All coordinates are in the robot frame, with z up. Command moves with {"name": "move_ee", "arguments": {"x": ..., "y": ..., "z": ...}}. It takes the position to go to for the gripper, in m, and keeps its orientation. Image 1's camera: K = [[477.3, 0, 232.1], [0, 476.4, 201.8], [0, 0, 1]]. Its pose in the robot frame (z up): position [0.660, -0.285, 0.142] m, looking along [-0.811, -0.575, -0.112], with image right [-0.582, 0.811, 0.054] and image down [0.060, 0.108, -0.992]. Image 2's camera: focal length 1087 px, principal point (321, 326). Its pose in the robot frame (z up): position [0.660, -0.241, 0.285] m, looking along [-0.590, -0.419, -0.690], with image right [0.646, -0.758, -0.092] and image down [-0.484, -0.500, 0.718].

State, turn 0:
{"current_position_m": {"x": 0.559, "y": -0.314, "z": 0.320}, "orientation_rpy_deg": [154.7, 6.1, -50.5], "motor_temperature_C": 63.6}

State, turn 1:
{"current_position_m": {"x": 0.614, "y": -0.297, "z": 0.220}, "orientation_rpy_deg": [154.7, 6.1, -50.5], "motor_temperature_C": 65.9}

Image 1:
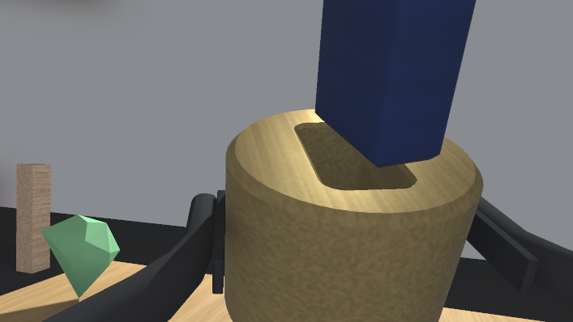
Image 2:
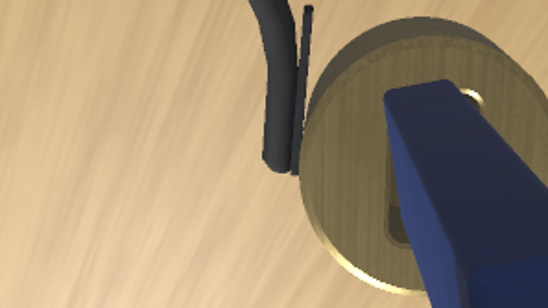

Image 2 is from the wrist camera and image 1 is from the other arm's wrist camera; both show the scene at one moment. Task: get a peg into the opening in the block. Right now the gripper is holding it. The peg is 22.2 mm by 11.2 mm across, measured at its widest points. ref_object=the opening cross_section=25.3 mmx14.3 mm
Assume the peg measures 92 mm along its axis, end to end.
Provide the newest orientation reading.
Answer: [154.7, 6.1, -50.5]

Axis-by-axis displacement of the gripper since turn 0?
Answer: {"x": 0.055, "y": 0.017, "z": -0.100}

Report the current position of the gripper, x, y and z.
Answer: {"x": 0.614, "y": -0.297, "z": 0.220}

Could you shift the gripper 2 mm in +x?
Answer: {"name": "move_ee", "arguments": {"x": 0.616, "y": -0.297, "z": 0.220}}
